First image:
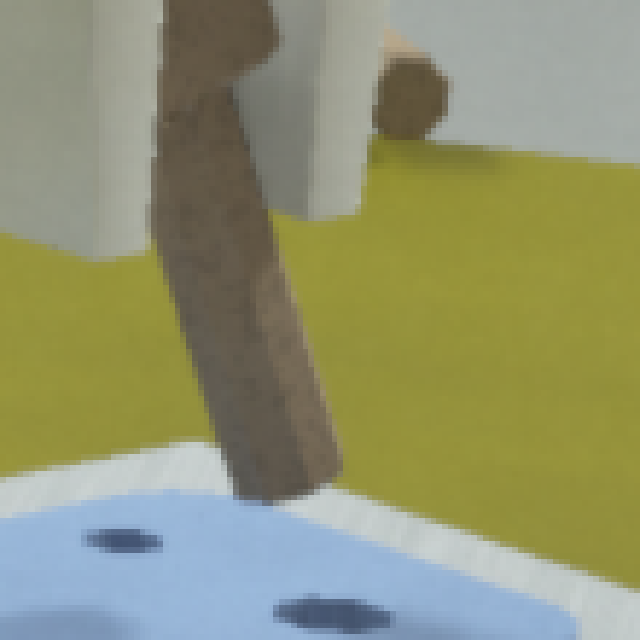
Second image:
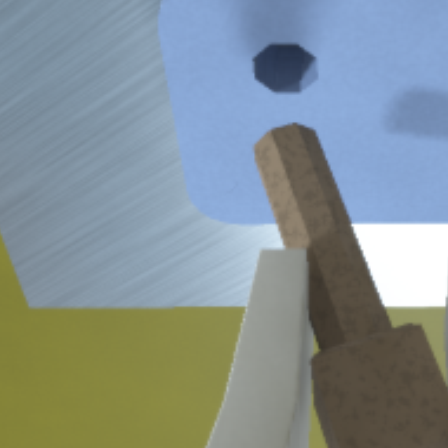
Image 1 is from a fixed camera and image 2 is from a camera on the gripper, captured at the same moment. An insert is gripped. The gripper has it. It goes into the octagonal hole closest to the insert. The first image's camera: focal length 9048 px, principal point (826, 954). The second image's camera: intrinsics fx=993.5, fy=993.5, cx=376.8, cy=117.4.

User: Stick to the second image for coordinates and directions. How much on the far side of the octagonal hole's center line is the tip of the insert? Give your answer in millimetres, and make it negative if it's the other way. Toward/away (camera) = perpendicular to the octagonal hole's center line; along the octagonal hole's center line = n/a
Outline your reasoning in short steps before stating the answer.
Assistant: The second image: tip at (284, 143), octagonal hole at (285, 68)
The first image: tip at (290, 480), octagonal hole at (333, 615)
Let g be the gap along the axis, d the offset away from the second image's camera, and s the offset to the right in the second image
s ≈ 0.6 mm
In the second image it looks 9.3 mm out along the axis: 0.65 g + 0.76 d = 9.3
In the first image it looks 9.2 mm out along the axis: 0.96 g + 0.22 d - 0.18 s = 9.2
Solving: g = 8.6 mm, d = 4.9 mm
Answer: 4.9
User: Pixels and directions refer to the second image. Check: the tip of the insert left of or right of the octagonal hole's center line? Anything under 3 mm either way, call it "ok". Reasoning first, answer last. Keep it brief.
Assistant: Tip at (284, 143), octagonal hole at (285, 68)
Gap along the axis ≈ 8.6 mm
Pushed straight in, it lands at (288, 97)
Its miss has a component of 4.9 px right
Scale that way ≈ 7.75 px/mm
Offset = 4.9 / 7.75 = 0.6 mm
Answer: ok
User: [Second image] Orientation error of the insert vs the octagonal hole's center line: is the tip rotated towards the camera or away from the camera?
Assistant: towards
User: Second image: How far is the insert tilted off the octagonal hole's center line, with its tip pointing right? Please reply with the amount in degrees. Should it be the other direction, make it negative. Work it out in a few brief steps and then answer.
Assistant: Tip at (284, 143)
30 mm back along its center line: (361, 355)
If it were straight, that would be at (267, 347)
The difference has a component of 97.0 px right
At about 9.51 px/mm, that's 97.0 / 9.51 = 10.2 mm
Its back end leans asin(10.2 / 30) = 20° that way, so its tip points left
Answer: -20
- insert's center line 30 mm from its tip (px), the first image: (169, 92)
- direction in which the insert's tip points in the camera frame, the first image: [0.25, 0.86, 0.44]
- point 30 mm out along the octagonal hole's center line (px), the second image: (269, 251)
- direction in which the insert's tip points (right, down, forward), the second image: [-0.33, -0.75, 0.58]
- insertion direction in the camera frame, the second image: [-0.01, -0.68, 0.73]
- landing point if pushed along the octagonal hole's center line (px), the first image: (283, 597)
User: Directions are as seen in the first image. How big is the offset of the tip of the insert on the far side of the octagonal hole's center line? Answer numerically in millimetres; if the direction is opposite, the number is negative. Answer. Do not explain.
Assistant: 3.4
